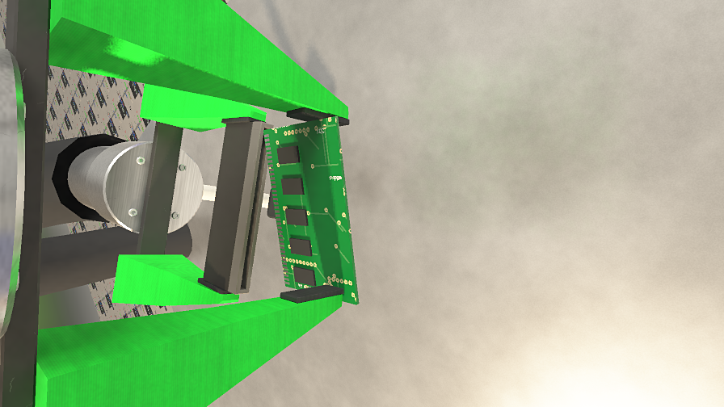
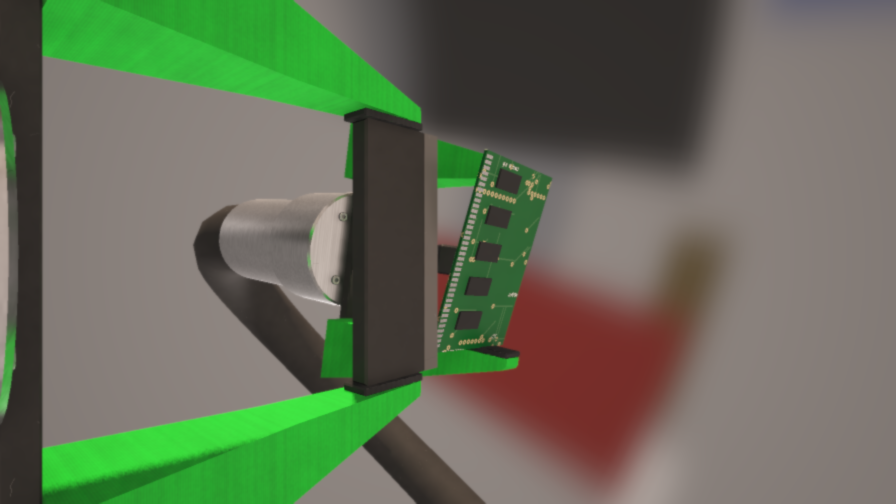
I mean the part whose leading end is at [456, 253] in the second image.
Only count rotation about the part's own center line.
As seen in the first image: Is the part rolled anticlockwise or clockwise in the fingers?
Anticlockwise
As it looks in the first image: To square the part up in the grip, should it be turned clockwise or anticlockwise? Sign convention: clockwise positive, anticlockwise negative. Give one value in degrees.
+12
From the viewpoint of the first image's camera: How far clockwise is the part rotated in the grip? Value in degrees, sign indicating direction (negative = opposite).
-12
